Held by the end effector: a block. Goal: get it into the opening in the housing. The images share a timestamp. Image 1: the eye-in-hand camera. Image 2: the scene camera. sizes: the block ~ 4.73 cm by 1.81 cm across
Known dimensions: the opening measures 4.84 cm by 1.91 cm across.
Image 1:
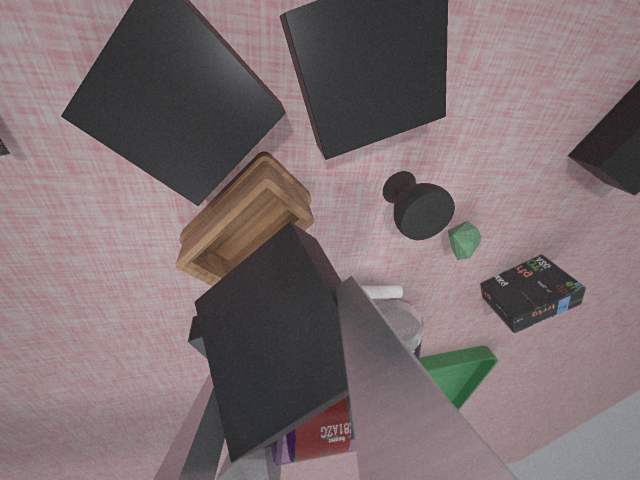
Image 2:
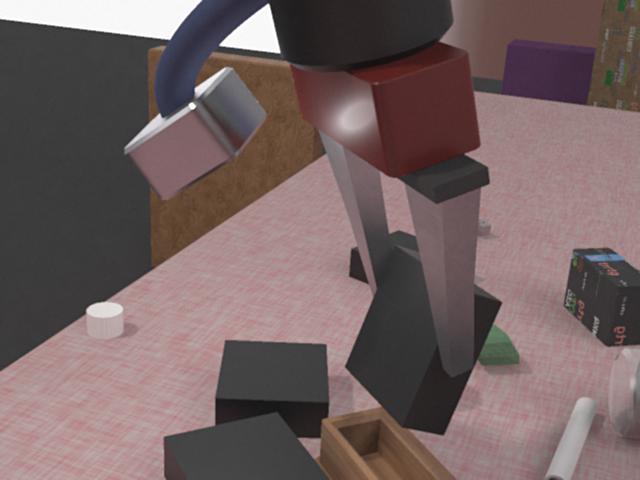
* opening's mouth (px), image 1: [245, 243]
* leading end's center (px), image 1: [256, 268]
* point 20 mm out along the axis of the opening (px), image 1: [244, 275]
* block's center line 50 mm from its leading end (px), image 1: [313, 408]
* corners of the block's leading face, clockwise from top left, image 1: [194, 301], [289, 220], [316, 238], [230, 306]
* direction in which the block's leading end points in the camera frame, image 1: [-0.44, -0.73, 0.53]
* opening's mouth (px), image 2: [389, 453]
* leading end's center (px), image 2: [391, 400]
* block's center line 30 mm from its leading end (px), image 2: [423, 325]
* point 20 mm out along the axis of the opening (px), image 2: [394, 406]
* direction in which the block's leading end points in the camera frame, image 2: [-0.36, 0.92, 0.17]
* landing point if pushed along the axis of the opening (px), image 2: [387, 445]
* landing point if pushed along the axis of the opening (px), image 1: [256, 238]

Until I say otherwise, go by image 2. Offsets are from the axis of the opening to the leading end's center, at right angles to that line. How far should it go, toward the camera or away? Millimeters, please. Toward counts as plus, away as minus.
+5.2 mm

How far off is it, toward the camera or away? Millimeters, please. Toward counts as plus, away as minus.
-5.2 mm

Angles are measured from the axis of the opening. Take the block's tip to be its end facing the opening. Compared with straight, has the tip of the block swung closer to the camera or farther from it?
closer

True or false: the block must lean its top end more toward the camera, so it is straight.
True

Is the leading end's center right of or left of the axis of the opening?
left

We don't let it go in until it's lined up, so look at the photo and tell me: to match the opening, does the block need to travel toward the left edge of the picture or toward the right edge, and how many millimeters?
Toward the right edge, 1.2 mm

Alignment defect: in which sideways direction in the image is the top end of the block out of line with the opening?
Right

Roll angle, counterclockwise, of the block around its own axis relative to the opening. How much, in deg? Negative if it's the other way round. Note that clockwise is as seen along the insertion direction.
-3
